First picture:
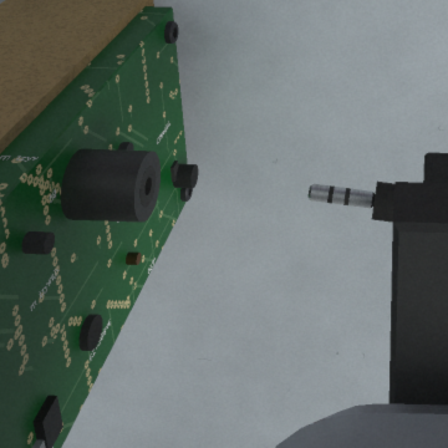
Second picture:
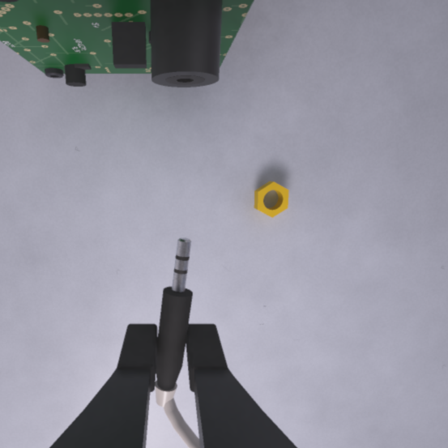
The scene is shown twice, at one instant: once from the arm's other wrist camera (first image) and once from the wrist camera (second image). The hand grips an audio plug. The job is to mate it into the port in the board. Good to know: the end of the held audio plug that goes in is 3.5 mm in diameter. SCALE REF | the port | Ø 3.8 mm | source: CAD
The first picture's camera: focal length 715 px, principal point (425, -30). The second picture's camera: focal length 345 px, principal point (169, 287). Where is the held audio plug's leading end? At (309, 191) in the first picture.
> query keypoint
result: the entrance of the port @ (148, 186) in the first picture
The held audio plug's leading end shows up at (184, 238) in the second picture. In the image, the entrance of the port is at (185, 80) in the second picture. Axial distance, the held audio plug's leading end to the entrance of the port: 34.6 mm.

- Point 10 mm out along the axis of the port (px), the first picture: (194, 187)
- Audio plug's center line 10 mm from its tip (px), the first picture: (355, 197)
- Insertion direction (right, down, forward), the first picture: [-1.00, -0.03, 0.00]
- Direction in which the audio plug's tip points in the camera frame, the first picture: [-0.99, -0.14, -0.03]
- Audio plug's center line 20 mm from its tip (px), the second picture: (175, 312)
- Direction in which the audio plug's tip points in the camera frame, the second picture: [0.11, -0.94, -0.33]
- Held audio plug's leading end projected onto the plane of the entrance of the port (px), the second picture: (187, 79)
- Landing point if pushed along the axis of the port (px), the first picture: (146, 186)

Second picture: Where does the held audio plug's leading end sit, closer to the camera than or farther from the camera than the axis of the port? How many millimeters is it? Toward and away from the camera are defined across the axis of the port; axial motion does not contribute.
0.5 mm closer

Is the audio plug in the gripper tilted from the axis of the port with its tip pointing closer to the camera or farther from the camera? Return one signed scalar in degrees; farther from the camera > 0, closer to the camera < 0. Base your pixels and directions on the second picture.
0

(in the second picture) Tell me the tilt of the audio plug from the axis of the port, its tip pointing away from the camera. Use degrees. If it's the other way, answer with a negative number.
0

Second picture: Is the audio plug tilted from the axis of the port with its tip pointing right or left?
Right

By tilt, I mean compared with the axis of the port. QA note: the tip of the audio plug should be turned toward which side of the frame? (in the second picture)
Left

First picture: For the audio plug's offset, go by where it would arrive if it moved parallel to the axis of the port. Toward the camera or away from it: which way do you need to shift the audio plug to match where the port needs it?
Away

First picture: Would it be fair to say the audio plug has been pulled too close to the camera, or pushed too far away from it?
pulled
